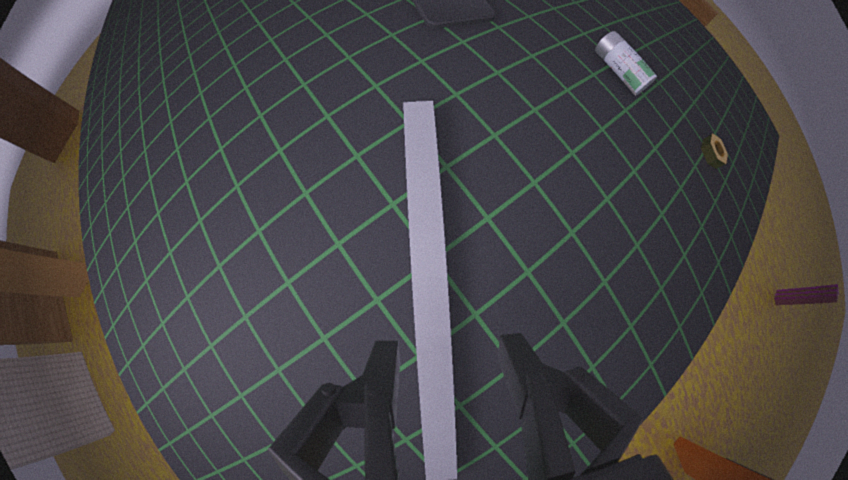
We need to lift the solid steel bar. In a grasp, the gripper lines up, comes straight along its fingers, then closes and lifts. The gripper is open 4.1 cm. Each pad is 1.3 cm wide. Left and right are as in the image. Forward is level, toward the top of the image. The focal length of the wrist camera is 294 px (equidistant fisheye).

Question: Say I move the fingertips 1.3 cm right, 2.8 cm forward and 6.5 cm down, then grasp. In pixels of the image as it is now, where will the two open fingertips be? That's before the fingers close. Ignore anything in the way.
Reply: [427, 284] and [492, 281]

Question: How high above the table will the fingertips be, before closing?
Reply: 0.8 cm

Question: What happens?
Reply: A finger hits the solid steel bar on the way in.
